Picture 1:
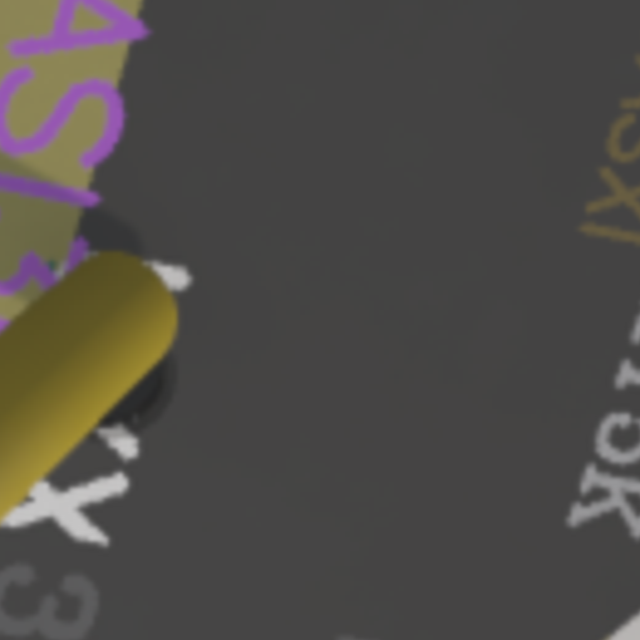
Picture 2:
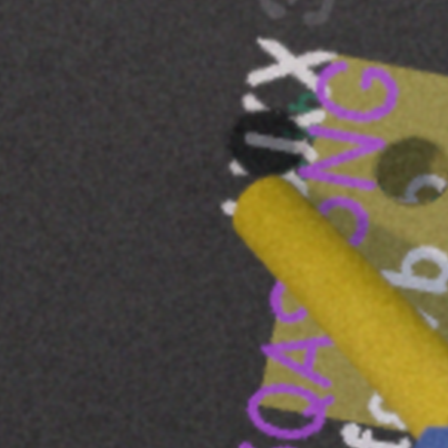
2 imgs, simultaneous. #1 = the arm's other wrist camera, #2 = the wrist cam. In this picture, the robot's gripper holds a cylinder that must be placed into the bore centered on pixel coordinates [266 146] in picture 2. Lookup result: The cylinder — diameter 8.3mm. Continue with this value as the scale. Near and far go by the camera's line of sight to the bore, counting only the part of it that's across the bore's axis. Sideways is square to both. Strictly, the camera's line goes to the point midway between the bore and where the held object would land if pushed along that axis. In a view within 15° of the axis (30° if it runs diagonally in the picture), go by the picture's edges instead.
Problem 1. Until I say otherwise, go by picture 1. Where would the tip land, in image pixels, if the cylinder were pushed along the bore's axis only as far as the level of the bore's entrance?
(117, 293)
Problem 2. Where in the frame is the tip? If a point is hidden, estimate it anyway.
(123, 305)
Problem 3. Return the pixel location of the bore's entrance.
(107, 377)
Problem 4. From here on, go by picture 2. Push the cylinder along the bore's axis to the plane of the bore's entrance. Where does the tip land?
(265, 198)
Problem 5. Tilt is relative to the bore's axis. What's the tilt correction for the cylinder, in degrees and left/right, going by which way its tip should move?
32° right
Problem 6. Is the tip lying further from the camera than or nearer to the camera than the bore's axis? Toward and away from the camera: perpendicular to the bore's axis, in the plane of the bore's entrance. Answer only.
Further
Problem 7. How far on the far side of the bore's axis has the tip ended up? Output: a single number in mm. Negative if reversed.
6.4
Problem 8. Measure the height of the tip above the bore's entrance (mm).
1.9
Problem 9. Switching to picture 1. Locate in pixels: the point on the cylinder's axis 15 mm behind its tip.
(46, 378)
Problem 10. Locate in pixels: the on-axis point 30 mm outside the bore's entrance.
(211, 623)
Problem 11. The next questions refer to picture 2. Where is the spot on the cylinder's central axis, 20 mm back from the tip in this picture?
(344, 293)
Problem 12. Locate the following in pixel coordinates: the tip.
(263, 206)
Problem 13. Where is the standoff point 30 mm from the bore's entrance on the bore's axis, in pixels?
(230, 274)
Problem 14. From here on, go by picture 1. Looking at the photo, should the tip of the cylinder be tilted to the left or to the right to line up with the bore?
To the left.
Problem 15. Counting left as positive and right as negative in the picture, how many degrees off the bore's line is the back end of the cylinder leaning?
26°
